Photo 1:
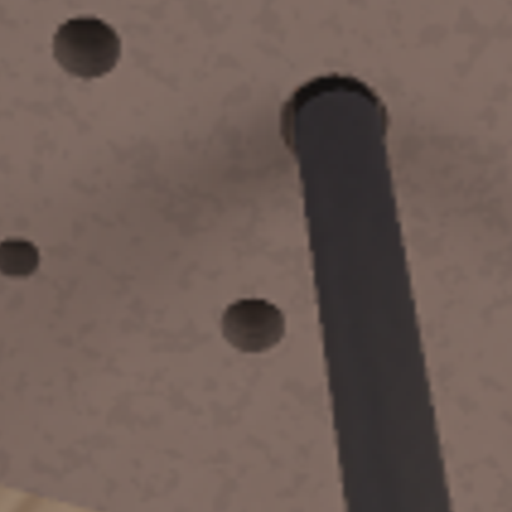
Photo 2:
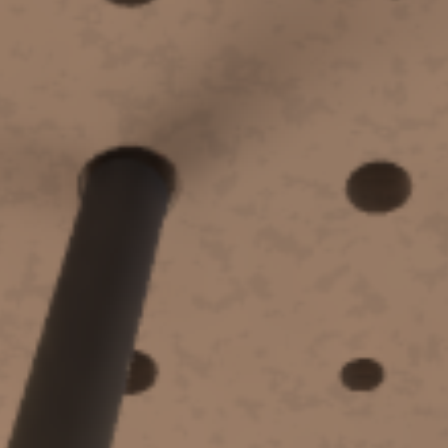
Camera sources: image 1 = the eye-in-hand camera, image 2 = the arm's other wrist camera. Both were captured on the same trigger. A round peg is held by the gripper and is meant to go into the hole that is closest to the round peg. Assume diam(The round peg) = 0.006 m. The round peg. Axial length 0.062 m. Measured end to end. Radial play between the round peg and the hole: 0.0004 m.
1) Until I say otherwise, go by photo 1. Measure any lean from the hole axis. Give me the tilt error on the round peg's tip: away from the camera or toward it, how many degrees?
Toward the camera, 10°

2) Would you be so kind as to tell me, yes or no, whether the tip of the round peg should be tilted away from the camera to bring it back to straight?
Yes

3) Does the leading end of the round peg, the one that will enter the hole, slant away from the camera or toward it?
toward

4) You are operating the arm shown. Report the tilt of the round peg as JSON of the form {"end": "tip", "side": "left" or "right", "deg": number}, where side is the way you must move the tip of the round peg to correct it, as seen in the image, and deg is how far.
{"end": "tip", "side": "right", "deg": 5}

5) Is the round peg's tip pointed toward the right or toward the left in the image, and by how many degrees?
Toward the left, 5°
